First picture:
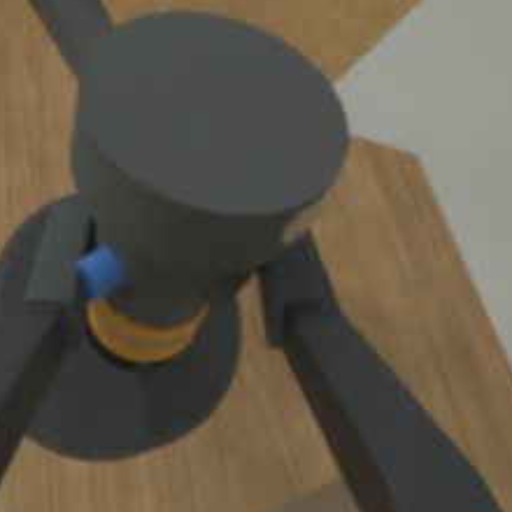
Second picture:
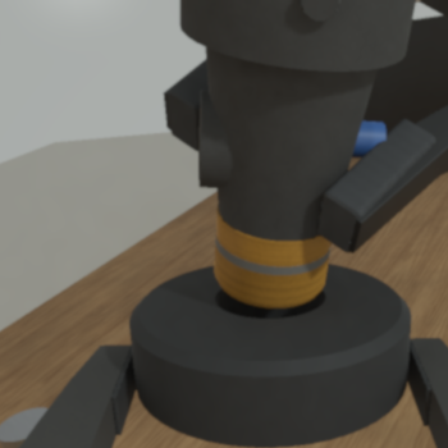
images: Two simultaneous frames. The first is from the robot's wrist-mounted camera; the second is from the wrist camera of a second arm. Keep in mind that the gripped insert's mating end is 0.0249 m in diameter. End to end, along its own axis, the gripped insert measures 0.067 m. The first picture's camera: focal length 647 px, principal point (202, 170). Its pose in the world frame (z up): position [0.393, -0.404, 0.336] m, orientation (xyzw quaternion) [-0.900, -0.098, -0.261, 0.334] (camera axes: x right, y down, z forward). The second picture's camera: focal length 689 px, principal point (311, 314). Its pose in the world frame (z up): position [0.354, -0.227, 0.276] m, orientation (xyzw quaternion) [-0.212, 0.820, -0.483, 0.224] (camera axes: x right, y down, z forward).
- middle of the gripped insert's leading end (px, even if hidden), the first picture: (143, 310)
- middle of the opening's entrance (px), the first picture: (135, 316)
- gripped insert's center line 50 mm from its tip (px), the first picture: (192, 173)
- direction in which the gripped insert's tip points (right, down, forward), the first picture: [-0.23, 0.62, 0.75]
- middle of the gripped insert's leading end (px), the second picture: (269, 277)
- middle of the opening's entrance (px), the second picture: (270, 296)
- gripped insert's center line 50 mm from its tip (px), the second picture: (293, 48)
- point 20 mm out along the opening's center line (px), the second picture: (268, 210)
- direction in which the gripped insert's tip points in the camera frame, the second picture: [-0.12, 0.80, 0.58]
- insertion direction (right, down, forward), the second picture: [0.00, 0.92, 0.40]
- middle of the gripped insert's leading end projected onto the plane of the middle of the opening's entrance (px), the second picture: (270, 296)
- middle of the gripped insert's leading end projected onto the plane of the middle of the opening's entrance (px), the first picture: (135, 316)

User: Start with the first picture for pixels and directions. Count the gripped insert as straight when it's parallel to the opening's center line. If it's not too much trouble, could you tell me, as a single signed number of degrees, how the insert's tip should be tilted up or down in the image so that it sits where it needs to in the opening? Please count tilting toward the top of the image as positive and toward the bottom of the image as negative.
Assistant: +7°

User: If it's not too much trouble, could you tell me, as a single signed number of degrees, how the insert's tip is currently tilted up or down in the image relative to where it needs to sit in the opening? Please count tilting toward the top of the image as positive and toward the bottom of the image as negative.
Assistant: -7°

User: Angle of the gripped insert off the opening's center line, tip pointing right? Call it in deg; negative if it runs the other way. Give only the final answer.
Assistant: +12
